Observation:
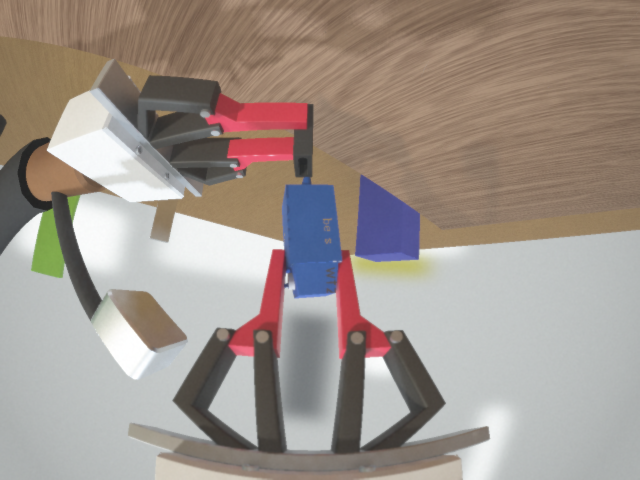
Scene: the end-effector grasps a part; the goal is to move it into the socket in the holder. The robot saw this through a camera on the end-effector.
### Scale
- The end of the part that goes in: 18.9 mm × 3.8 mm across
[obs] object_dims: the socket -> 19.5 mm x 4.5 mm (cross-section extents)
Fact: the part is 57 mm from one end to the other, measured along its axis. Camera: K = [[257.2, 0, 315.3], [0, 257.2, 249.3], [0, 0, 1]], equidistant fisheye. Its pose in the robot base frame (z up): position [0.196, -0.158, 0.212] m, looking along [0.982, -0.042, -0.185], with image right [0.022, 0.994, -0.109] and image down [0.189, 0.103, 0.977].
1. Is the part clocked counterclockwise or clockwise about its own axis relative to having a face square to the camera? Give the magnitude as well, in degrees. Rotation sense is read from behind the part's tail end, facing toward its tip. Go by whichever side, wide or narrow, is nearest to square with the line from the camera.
Clockwise, 11 degrees

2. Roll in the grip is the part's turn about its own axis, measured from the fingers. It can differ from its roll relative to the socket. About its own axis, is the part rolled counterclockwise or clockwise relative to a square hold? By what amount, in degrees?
Clockwise, 9 degrees

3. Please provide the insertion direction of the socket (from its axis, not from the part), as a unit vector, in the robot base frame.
[-0.01, -0.10, -1.00]

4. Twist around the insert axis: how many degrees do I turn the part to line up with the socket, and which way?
10°, counterclockwise

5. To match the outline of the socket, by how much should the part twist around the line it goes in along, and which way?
Anticlockwise, 10°.

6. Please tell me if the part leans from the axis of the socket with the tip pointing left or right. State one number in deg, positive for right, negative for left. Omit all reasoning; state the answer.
-5

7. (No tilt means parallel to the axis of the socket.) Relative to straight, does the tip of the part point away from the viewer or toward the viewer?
away

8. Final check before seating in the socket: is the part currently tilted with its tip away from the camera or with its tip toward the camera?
It is tilted with its tip 4° away from the camera.

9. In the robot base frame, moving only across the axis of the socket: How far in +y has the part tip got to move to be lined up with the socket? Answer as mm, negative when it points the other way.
-0.5

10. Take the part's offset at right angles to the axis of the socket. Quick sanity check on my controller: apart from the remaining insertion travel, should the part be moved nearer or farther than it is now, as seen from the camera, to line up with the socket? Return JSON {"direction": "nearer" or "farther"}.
{"direction": "nearer"}

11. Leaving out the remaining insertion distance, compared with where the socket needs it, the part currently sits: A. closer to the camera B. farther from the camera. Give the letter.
B

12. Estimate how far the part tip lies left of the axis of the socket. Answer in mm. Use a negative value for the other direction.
-1.1

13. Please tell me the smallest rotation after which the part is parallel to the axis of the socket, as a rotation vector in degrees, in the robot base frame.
[5, 3, 0]

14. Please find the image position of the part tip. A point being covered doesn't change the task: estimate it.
(304, 185)

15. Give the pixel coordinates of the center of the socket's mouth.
(303, 167)

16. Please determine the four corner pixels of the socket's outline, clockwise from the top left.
(297, 157), (307, 157), (307, 175), (299, 175)

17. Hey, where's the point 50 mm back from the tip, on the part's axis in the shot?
(312, 282)

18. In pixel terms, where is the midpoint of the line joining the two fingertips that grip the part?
(310, 258)

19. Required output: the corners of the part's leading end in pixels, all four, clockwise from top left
(303, 176), (311, 177), (305, 192), (299, 192)

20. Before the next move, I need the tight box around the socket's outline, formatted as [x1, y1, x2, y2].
[297, 157, 307, 175]

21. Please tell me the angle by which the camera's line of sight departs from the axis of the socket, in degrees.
62 degrees

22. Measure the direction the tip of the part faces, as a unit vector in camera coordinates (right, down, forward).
[-0.08, -0.97, 0.23]

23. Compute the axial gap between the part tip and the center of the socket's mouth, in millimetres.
6.6 mm

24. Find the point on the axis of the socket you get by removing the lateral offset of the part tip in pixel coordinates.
(302, 179)

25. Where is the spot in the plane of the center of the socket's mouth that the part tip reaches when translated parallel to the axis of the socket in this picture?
(305, 174)

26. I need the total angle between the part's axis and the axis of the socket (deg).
6 degrees
